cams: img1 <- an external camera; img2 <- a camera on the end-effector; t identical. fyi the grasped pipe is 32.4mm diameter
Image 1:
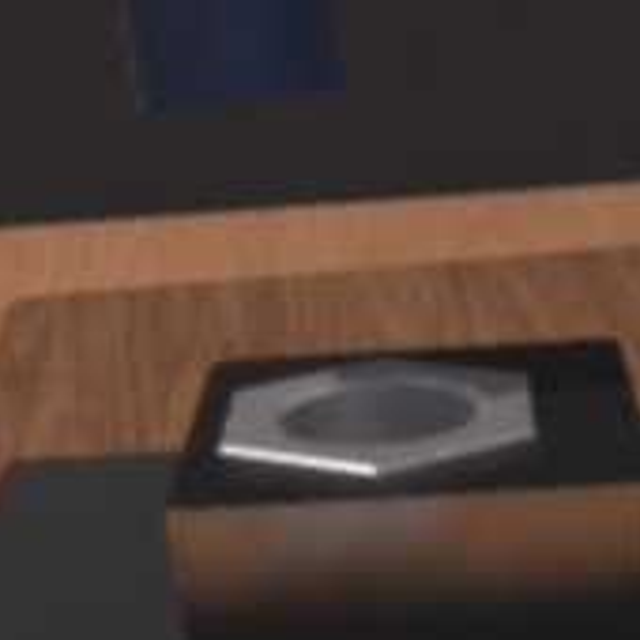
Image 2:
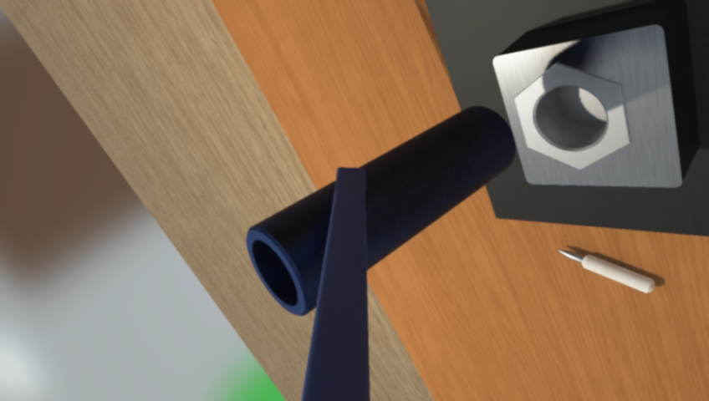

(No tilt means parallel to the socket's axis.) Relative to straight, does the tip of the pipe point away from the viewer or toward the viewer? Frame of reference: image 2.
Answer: away
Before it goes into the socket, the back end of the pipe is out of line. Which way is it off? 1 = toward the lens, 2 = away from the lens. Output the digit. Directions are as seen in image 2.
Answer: 1
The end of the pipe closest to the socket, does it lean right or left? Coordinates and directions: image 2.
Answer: It leans right.
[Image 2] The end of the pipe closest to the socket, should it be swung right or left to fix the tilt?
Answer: It should be swung left.
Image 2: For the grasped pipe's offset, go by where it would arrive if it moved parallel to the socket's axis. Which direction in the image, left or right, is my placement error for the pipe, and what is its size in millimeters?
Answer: Left, 22.2 mm
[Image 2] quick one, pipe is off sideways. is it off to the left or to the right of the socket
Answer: to the left
